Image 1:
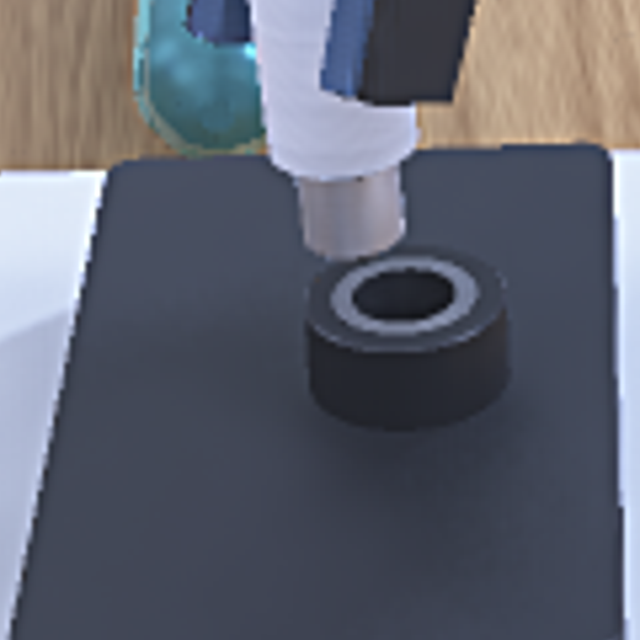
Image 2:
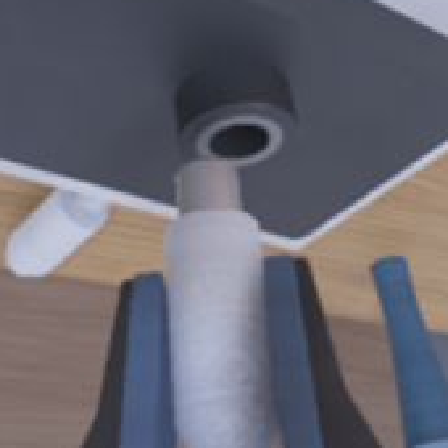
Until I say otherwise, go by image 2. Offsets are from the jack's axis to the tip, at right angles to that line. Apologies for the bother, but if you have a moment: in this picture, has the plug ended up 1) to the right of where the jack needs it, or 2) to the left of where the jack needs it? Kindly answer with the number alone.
2
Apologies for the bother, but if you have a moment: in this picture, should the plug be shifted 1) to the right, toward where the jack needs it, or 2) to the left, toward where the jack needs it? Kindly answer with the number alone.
1
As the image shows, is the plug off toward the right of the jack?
No
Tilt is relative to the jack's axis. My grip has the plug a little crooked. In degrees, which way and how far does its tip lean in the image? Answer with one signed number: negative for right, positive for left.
-2°
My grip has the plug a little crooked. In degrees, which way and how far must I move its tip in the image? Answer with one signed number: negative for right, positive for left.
2°
